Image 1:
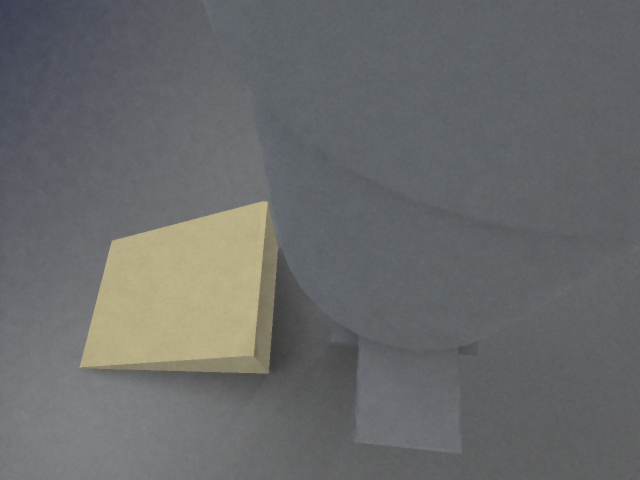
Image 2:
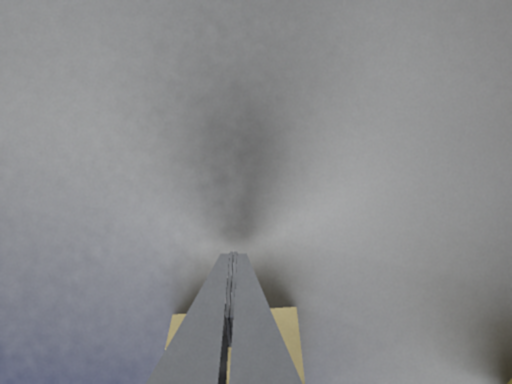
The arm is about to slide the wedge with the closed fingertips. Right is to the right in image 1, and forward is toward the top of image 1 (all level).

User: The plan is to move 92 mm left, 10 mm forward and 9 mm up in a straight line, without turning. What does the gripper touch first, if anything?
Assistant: The wedge
